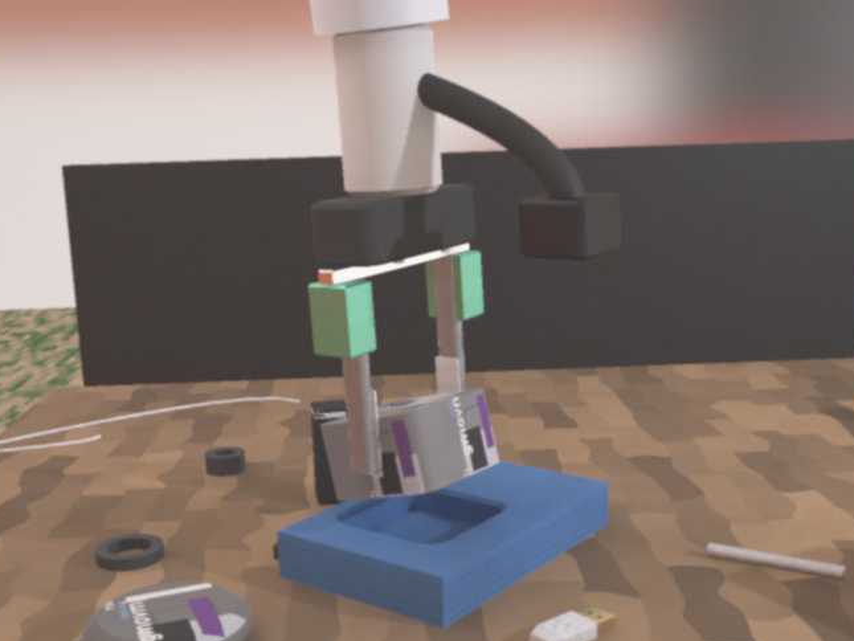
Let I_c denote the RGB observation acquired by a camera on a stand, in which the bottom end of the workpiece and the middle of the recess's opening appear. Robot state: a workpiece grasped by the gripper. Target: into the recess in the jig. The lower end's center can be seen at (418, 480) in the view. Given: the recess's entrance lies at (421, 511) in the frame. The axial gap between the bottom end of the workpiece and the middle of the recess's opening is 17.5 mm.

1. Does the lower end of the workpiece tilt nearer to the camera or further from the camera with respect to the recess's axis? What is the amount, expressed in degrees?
Nearer, 10 deg

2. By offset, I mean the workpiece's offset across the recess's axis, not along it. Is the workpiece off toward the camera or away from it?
toward

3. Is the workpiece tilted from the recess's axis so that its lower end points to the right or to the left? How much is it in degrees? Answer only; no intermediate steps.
Right, 11 deg

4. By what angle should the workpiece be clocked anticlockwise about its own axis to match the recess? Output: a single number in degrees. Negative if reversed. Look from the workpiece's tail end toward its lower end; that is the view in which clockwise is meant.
0

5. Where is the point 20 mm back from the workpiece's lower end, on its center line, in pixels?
(409, 438)

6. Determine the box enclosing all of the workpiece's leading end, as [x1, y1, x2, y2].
[329, 459, 506, 501]

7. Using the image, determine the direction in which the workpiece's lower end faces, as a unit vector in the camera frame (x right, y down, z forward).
[0.22, 0.97, 0.05]

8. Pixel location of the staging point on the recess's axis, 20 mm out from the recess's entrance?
(420, 471)

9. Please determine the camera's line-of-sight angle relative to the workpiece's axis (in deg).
81 deg

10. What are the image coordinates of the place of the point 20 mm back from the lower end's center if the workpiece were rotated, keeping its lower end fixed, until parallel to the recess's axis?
(417, 439)

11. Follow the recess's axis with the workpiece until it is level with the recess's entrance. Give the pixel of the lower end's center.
(419, 516)
